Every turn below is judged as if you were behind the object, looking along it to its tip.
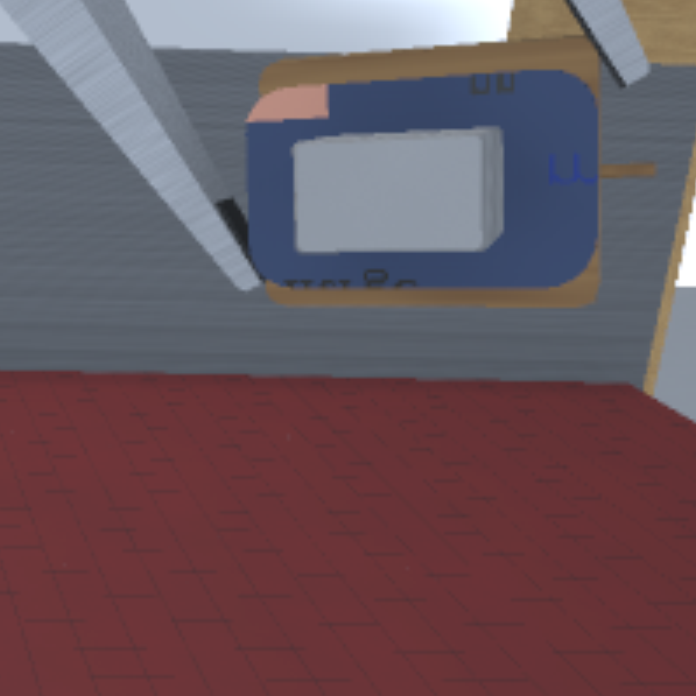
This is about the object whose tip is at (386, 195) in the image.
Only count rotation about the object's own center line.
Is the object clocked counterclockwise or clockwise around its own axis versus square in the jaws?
counterclockwise

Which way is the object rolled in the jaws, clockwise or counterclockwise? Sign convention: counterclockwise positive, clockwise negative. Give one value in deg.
28.6

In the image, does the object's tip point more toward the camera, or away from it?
toward
